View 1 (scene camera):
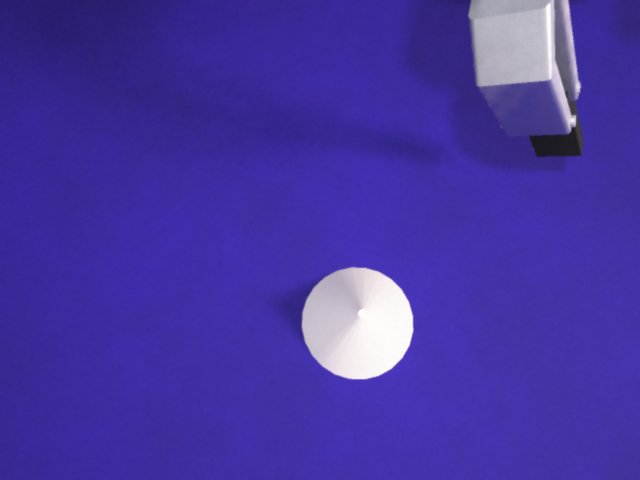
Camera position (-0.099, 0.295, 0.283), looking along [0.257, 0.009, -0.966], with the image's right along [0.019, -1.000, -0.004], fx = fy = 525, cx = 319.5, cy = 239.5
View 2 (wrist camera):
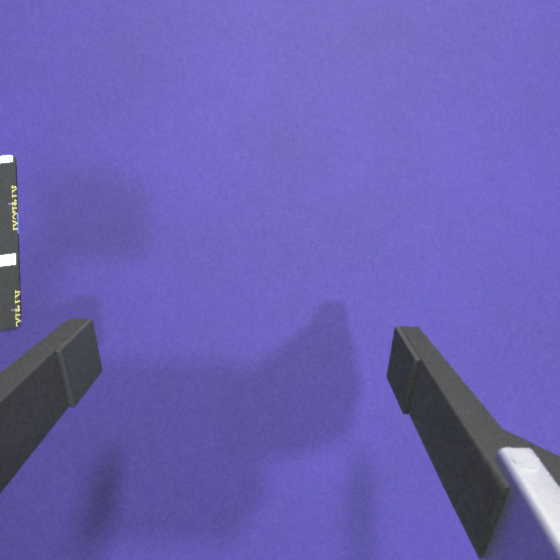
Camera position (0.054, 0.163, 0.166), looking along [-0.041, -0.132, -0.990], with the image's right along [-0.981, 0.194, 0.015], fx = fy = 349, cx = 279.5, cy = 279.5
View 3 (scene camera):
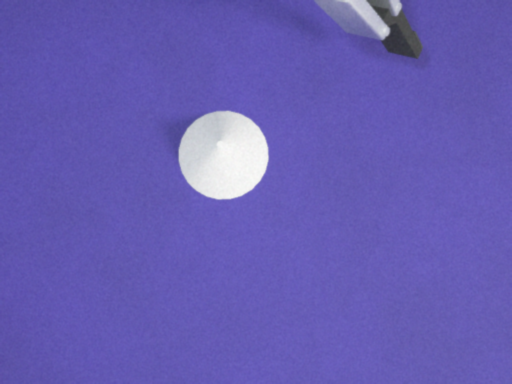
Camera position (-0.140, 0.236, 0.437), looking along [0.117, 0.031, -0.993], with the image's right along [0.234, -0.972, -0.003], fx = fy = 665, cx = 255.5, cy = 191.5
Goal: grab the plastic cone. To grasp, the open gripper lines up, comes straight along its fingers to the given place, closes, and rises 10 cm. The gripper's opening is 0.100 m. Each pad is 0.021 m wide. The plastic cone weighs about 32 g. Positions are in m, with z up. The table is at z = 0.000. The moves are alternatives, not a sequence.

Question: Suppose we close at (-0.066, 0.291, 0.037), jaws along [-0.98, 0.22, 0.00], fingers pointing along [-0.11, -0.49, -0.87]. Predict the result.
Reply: The fingers miss it, and close on air.

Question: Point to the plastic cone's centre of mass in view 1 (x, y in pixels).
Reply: (358, 319)

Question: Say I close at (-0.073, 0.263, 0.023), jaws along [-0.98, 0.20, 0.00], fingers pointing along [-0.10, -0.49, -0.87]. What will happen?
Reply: It slips out of the fingers as they lift.
